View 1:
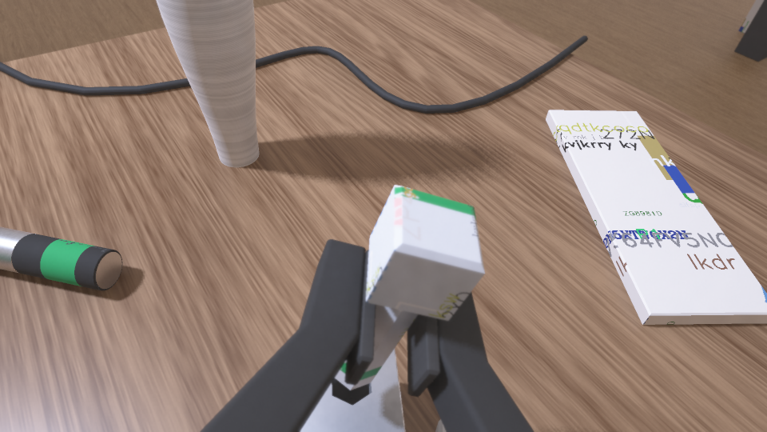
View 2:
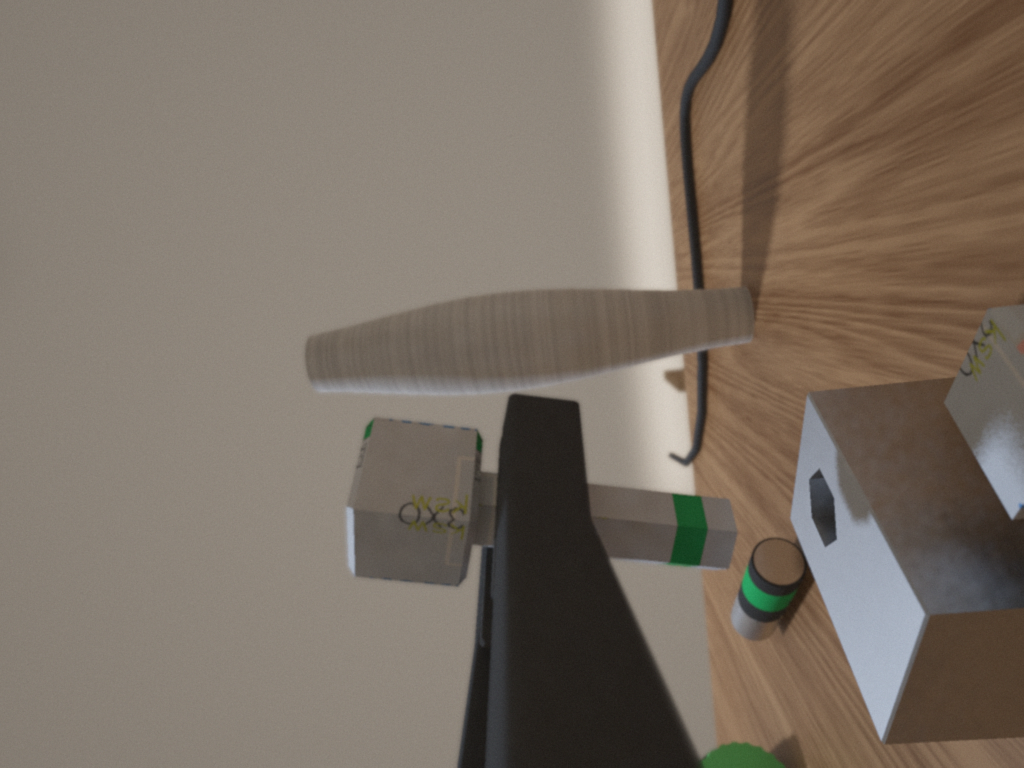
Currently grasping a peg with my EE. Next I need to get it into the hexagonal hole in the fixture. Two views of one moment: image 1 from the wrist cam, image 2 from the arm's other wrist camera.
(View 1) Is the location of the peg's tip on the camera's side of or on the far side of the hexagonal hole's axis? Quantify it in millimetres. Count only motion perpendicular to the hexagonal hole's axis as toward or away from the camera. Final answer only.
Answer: Camera's side, 3.4 mm

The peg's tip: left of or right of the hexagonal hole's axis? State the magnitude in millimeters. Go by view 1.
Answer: Right, 0.2 mm

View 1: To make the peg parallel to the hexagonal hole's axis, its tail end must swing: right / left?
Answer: Left

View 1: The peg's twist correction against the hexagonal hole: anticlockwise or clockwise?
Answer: The twist correction is anticlockwise.

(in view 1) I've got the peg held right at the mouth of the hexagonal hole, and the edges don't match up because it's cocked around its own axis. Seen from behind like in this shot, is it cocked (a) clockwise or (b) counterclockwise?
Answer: a
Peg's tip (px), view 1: (352, 368)
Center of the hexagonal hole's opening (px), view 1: (351, 383)
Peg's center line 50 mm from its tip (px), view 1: (439, 224)
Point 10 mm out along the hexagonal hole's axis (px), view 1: (351, 364)
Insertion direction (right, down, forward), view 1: [-0.04, 0.70, 0.71]
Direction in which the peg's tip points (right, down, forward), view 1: [-0.33, 0.68, 0.66]
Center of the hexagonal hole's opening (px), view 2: (822, 508)
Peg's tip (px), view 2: (721, 534)
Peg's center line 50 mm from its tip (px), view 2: (359, 496)
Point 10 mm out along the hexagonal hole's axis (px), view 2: (749, 514)
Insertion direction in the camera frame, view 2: [0.99, -0.10, -0.10]
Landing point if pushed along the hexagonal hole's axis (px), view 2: (830, 525)
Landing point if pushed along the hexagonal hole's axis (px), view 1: (352, 395)

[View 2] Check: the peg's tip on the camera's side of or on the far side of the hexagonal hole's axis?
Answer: Camera's side
